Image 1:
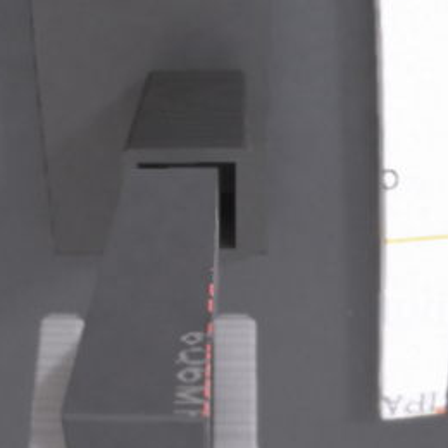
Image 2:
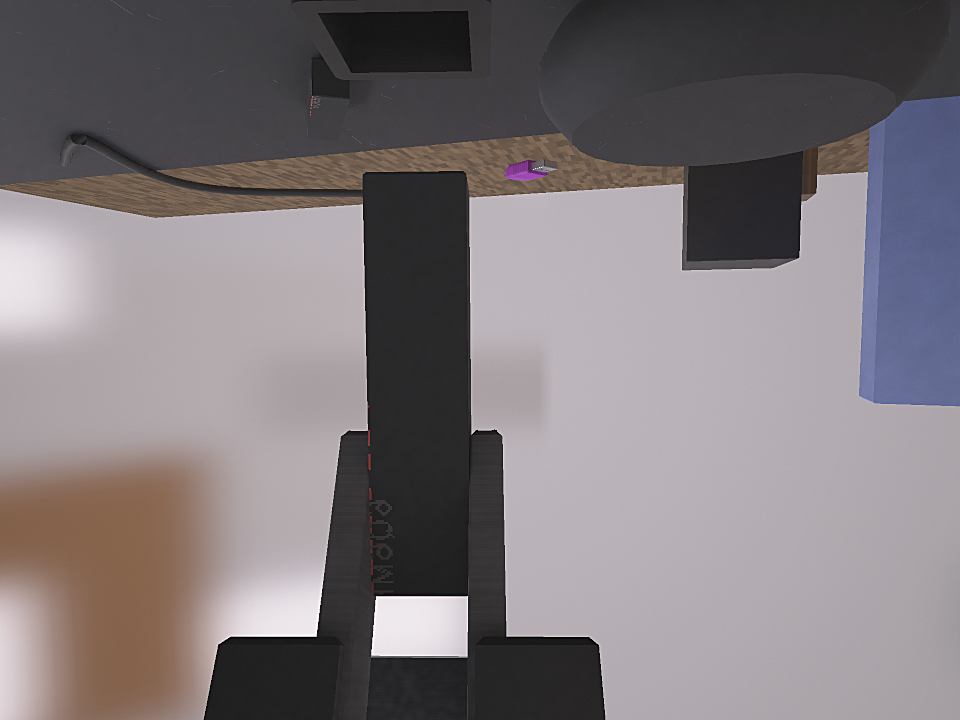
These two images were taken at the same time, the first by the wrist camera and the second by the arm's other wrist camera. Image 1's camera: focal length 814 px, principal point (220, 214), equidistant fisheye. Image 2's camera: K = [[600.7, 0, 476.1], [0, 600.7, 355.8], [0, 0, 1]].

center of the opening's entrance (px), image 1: (187, 207)
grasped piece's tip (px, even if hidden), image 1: (174, 207)
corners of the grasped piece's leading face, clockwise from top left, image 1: (131, 170), (214, 169), (216, 243), (136, 243)
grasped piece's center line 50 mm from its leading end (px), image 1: (146, 404)
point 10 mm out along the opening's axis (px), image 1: (185, 232)
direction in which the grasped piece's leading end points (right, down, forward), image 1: [0.01, -0.44, 0.90]
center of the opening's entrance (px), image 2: (403, 45)
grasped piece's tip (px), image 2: (419, 181)
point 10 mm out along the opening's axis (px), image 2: (404, 121)
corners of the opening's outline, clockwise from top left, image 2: (317, 12), (468, 10), (471, 71), (351, 72)
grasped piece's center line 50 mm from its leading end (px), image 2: (424, 509)
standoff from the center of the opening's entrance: 16.3 mm
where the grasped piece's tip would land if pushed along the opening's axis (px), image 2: (418, 69)
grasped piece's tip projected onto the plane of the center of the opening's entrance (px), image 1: (180, 168)

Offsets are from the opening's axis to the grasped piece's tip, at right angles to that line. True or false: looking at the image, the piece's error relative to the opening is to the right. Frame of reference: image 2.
True

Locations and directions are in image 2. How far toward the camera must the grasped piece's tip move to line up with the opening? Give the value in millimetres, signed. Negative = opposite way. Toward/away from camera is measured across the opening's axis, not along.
7.7

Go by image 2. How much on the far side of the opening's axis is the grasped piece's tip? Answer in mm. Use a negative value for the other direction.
7.7

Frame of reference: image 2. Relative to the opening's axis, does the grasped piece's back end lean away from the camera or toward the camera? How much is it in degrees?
0 degrees

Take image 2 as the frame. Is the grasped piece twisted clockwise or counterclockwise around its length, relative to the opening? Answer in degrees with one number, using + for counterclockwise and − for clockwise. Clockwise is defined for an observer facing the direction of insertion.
0

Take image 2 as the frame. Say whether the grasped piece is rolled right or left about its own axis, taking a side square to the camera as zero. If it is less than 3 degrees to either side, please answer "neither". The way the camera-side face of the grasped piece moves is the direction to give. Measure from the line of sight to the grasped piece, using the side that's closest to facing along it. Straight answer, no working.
left

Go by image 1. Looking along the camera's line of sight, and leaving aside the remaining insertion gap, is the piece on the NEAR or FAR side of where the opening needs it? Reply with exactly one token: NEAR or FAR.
NEAR
